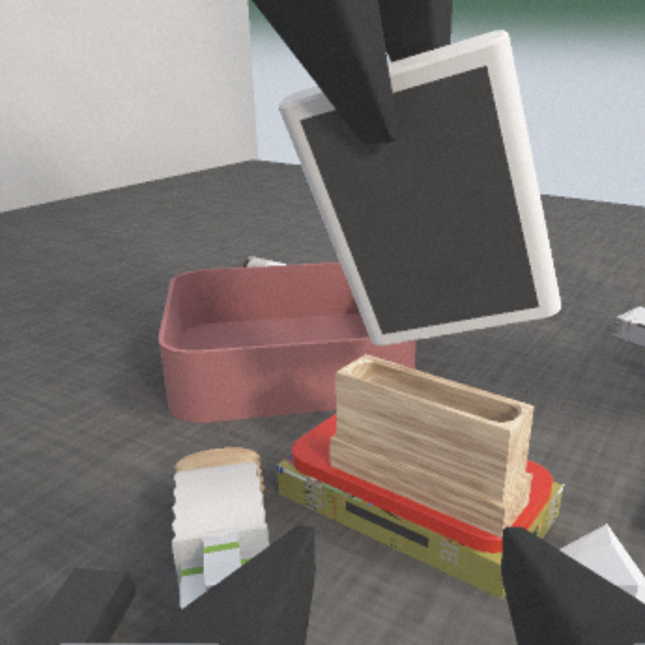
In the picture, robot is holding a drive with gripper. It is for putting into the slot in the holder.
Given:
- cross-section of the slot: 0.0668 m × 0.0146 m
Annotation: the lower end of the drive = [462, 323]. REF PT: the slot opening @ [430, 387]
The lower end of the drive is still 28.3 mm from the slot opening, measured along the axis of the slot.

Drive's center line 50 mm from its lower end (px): [421, 185]
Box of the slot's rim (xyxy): [344, 357, 524, 424]
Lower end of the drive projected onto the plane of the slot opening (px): [457, 397]
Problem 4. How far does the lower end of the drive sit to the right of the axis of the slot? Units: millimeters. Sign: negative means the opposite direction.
9.8
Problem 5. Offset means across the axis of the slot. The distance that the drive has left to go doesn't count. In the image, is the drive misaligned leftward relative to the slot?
No
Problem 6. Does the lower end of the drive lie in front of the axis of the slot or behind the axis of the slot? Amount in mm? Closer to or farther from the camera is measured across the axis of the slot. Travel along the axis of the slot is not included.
In front, 5.5 mm
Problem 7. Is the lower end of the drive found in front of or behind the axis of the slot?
In front
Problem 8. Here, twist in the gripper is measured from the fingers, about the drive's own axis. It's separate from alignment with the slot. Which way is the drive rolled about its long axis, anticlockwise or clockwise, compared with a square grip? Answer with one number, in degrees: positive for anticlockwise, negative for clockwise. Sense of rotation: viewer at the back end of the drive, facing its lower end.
29
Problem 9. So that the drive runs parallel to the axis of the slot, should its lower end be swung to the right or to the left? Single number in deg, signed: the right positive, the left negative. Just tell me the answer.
-18
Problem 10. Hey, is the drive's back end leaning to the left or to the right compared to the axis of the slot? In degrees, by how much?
Left, 18°
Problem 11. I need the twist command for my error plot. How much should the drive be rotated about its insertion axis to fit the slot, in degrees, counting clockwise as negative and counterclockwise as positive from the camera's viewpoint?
-23°
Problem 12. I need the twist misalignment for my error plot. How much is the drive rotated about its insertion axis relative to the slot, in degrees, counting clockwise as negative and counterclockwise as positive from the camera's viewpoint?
23°
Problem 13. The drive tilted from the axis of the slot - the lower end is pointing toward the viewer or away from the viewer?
Away
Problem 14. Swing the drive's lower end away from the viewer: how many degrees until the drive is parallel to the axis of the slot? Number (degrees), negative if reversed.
-11
